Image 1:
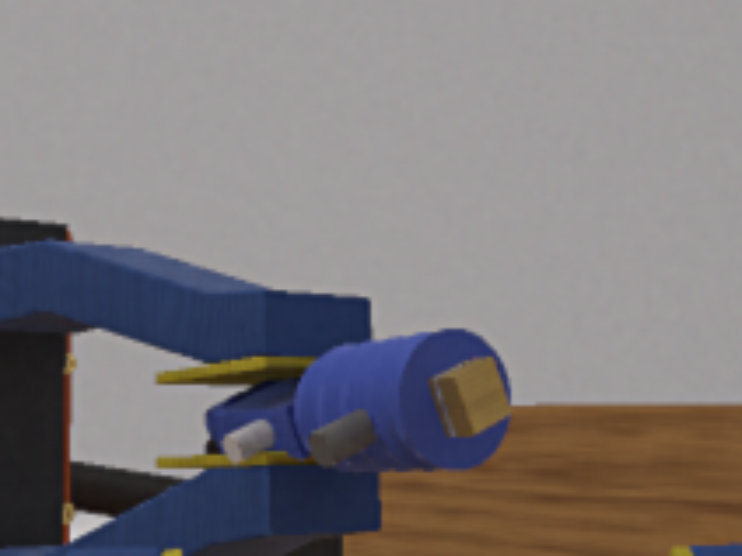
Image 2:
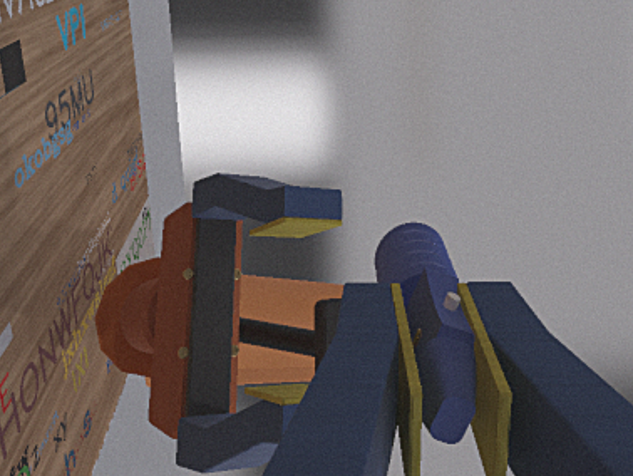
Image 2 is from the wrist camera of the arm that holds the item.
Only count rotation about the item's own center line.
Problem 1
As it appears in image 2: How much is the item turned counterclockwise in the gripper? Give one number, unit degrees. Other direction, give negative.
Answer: -21
